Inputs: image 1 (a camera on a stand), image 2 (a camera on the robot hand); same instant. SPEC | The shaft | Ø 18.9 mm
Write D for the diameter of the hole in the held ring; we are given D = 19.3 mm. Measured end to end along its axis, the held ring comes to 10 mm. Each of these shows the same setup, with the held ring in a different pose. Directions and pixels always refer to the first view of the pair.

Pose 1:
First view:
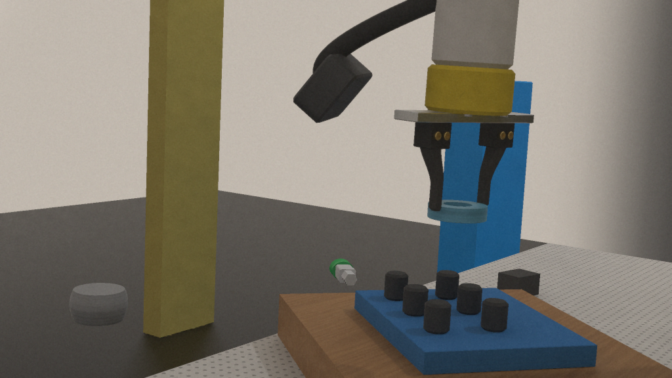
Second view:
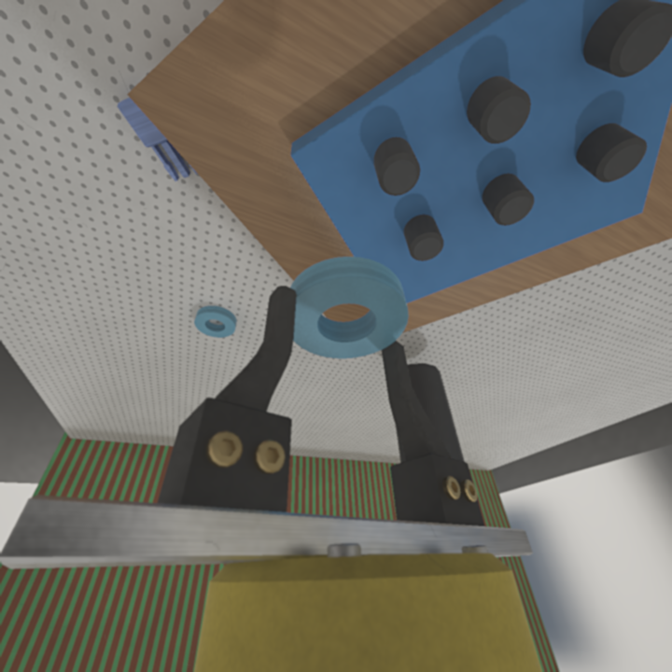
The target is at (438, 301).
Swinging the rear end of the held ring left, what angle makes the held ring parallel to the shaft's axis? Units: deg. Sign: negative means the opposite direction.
0.0
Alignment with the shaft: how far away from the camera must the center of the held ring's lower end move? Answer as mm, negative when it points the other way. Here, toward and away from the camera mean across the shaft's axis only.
+29.5
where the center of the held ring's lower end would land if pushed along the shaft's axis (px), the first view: (450, 313)
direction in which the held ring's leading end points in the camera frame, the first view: [-0.05, 0.99, 0.13]
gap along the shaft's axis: 65.7 mm

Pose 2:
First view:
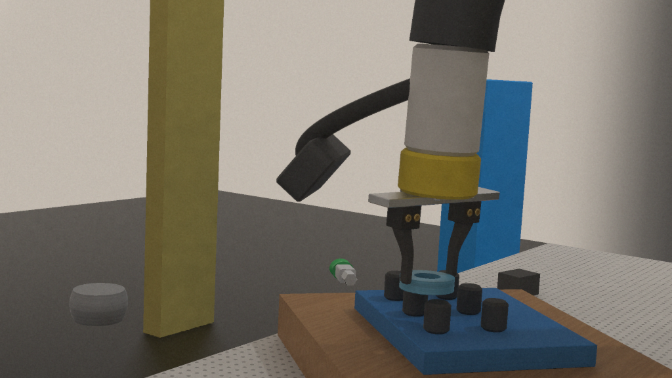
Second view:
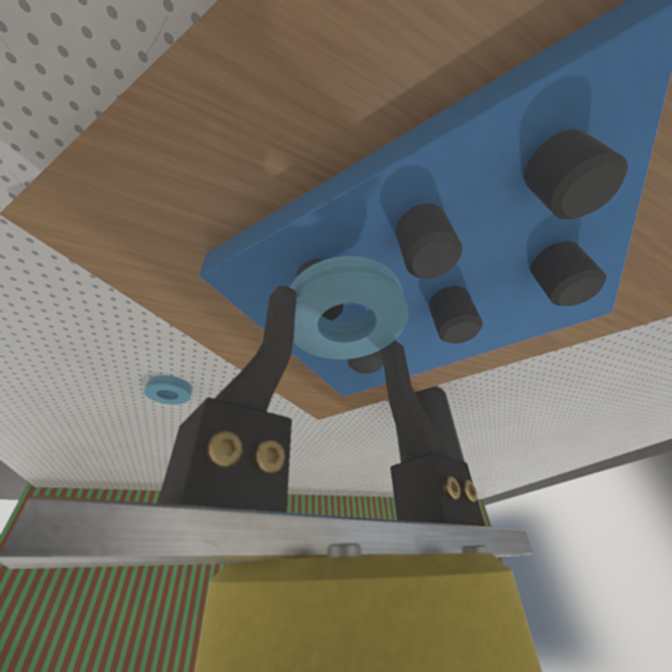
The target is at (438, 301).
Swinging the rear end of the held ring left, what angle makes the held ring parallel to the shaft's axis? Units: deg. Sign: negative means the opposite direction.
+0.2
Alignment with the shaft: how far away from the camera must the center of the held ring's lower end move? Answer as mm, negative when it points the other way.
-10.0
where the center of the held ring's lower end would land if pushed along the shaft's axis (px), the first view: (425, 297)
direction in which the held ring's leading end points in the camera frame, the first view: [-0.06, 0.99, 0.11]
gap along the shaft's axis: 6.4 mm

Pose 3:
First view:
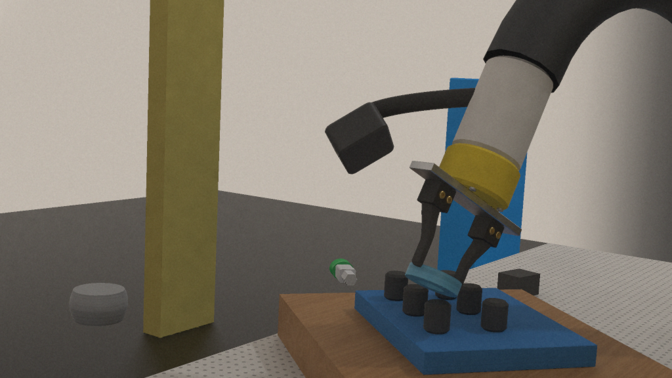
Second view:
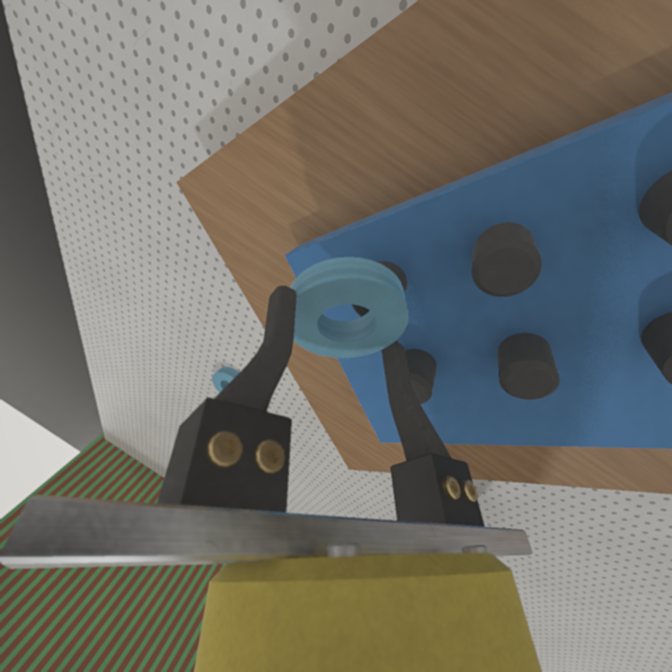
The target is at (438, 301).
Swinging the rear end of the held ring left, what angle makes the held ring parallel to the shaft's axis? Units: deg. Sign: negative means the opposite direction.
+18.3
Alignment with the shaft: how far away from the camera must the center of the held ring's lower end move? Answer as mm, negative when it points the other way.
+6.0
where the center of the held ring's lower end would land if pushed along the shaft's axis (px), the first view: (429, 303)
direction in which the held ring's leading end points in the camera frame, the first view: [-0.40, 0.89, -0.20]
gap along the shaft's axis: 12.5 mm

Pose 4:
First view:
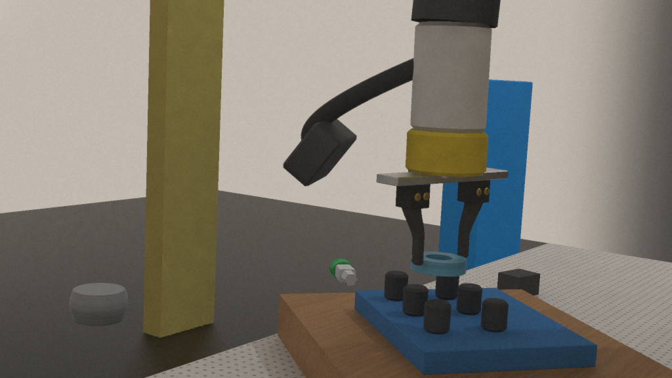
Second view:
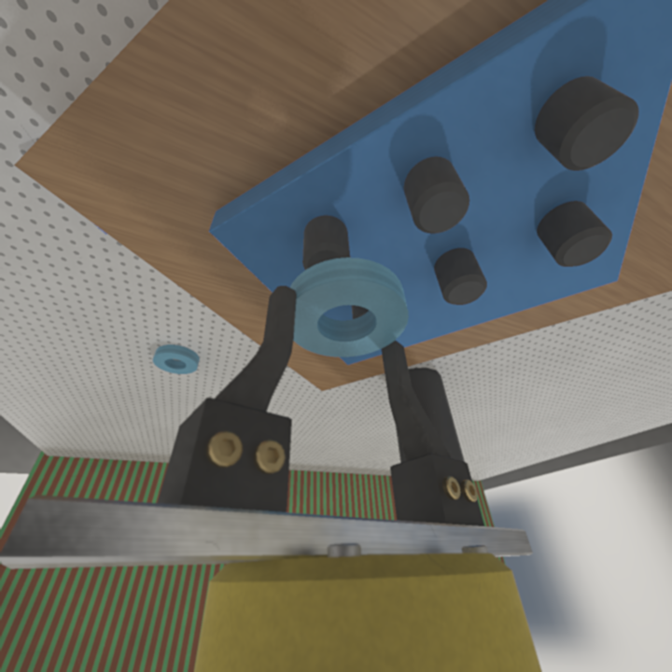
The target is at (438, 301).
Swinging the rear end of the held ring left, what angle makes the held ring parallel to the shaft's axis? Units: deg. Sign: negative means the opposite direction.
+0.9
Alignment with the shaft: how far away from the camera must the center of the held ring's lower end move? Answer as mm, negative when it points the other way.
-6.1
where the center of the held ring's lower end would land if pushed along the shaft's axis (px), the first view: (436, 299)
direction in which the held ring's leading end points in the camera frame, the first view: [-0.07, 0.99, 0.13]
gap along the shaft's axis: 21.6 mm

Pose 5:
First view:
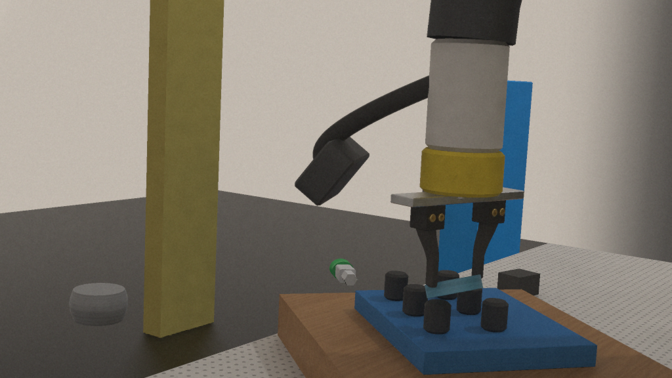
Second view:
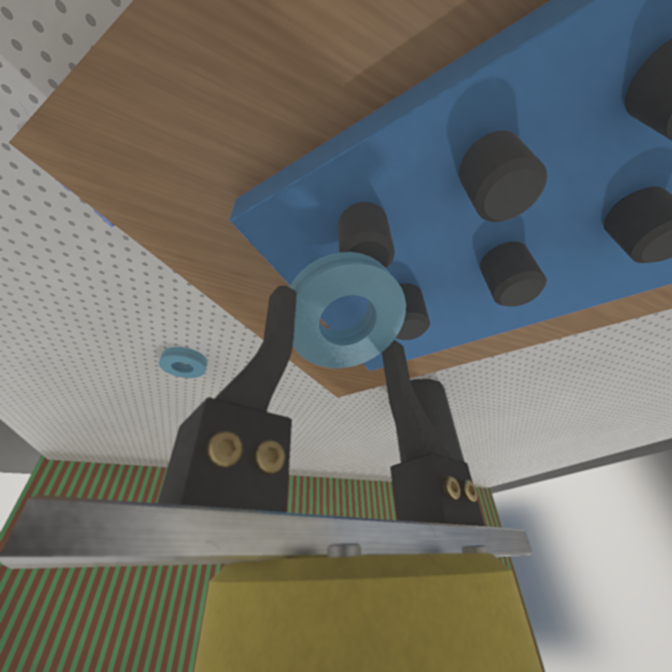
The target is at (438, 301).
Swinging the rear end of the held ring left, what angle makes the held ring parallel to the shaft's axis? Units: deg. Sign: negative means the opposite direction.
-15.4
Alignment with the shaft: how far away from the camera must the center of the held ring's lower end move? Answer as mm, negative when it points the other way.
+10.0
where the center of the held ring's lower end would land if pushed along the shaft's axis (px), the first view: (454, 306)
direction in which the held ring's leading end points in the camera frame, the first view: [0.18, 0.97, -0.14]
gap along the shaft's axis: 9.8 mm

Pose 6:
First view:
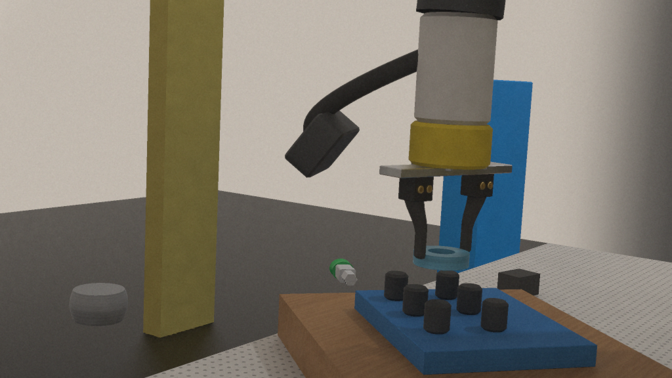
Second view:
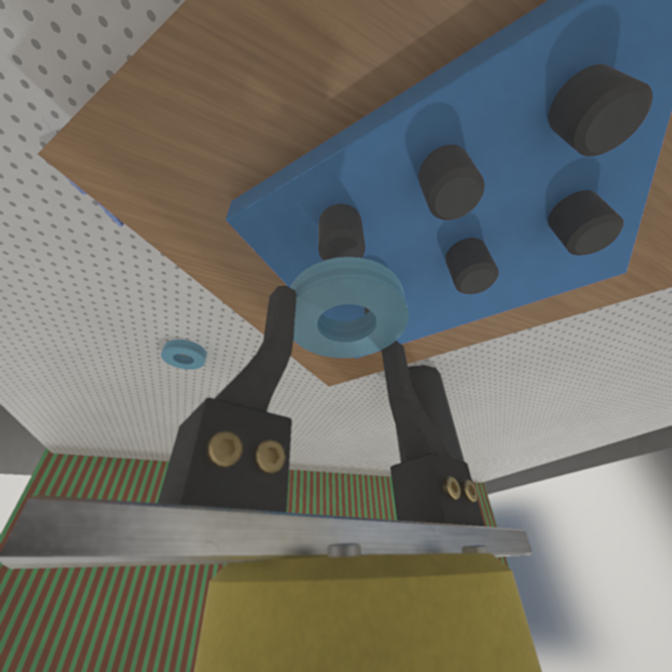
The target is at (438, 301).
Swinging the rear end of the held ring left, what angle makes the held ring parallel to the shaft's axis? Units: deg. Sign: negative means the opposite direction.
0.0
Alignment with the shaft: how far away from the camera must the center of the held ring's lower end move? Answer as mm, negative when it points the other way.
0.0
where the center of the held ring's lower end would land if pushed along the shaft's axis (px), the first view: (438, 301)
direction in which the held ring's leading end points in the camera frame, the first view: [-0.05, 0.99, 0.13]
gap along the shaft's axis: 27.2 mm
